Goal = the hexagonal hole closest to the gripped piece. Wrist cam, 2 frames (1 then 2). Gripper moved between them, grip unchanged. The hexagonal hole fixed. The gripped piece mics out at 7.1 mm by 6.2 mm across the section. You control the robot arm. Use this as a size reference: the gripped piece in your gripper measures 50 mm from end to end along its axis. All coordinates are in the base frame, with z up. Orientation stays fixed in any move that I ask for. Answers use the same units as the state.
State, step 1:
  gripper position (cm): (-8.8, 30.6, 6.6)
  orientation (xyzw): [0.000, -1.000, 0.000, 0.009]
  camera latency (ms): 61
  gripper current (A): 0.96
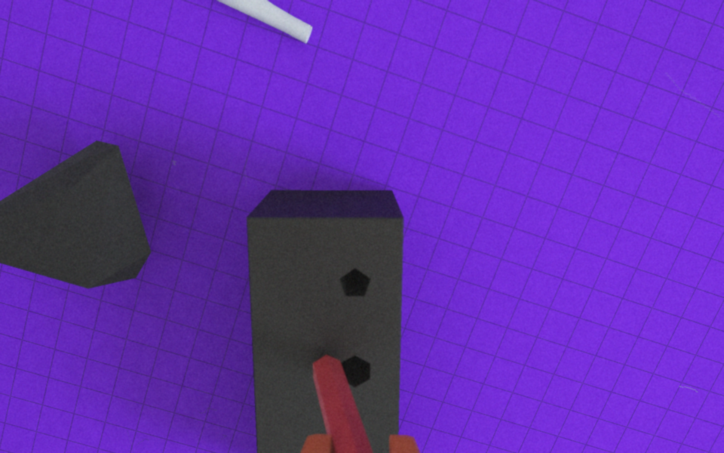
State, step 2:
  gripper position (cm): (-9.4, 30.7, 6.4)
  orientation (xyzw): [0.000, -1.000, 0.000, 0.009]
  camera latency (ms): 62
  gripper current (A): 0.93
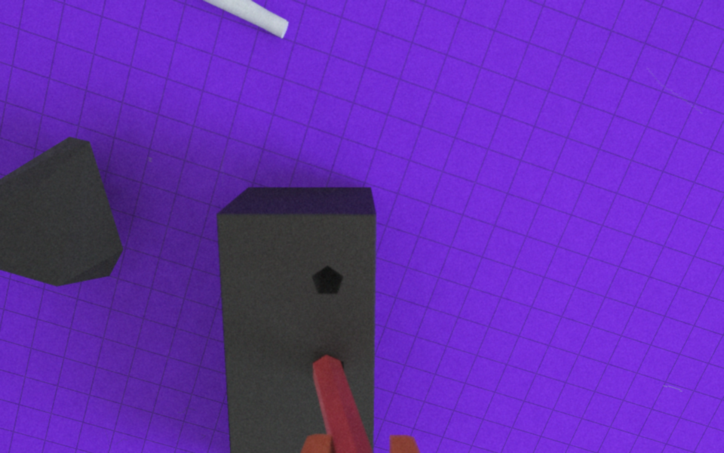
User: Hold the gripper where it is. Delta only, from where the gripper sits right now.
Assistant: (0.0, 0.0, 0.0)
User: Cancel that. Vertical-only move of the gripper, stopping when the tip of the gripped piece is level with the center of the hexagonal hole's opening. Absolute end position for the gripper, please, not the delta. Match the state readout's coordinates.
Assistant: (-9.4, 30.7, 6.3)
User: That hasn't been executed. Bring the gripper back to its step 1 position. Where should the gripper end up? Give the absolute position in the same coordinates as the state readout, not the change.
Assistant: (-8.8, 30.6, 6.6)
